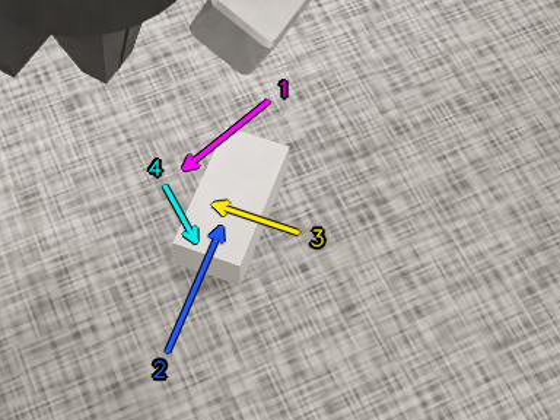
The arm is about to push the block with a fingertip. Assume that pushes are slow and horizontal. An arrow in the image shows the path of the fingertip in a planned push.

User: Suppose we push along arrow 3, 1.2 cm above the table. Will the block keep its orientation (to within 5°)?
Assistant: No.
